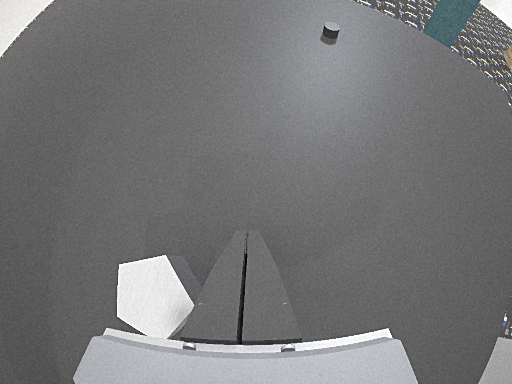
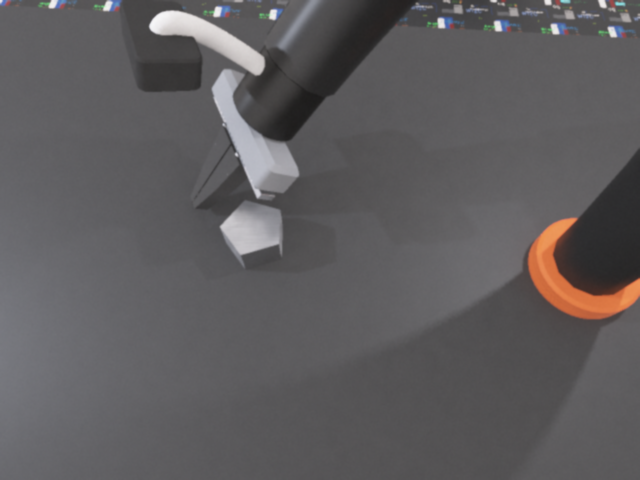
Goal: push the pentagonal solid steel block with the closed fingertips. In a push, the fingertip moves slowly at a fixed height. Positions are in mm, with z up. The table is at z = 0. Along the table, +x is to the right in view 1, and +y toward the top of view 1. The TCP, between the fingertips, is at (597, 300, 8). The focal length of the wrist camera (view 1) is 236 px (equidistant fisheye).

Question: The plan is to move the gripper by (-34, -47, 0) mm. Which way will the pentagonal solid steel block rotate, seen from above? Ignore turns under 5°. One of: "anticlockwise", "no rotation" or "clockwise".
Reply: clockwise
